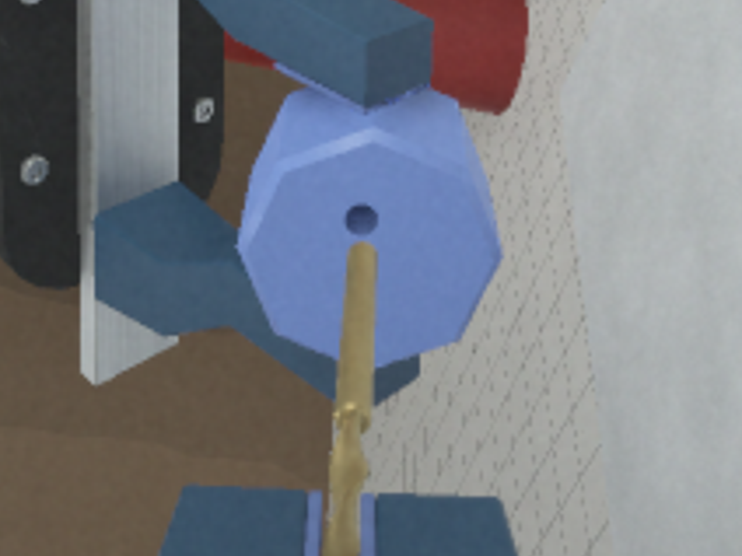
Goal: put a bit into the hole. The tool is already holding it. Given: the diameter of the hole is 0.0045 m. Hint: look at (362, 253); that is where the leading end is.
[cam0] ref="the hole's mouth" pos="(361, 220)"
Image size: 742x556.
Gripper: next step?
Shift the bit 0.010 m away from the camera. Then push it straight in.
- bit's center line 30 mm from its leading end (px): (349, 474)
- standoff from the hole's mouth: 0.024 m
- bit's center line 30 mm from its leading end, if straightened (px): (361, 467)
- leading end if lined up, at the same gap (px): (360, 339)
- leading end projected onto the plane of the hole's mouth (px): (363, 146)
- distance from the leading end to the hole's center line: 0.010 m
